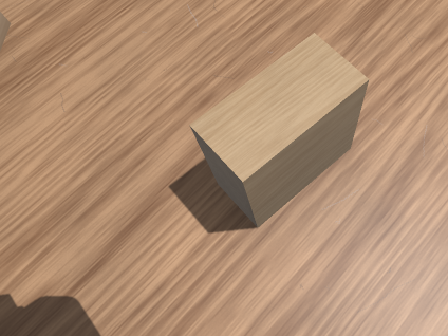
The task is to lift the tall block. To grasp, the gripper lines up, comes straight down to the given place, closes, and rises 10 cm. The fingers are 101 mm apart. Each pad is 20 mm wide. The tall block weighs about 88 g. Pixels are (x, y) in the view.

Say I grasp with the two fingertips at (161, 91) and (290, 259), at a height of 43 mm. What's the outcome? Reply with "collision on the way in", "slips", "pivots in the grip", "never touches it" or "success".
success
